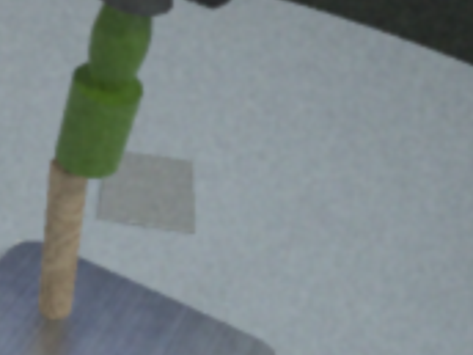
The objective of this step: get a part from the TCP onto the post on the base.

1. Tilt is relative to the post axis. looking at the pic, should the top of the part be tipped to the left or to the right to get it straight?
left

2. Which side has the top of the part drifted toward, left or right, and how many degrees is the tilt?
Right, 7°

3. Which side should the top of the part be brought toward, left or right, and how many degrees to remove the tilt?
Left, 7°

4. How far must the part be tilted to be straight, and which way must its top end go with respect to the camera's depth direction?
5 degrees, top end away from the camera

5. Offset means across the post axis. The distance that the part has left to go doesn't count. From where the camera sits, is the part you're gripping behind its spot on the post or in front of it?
In front

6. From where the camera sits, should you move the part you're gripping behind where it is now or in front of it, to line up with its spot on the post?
Behind

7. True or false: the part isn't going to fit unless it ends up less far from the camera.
False

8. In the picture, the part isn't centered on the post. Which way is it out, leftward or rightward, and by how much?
Rightward, 3.5 mm
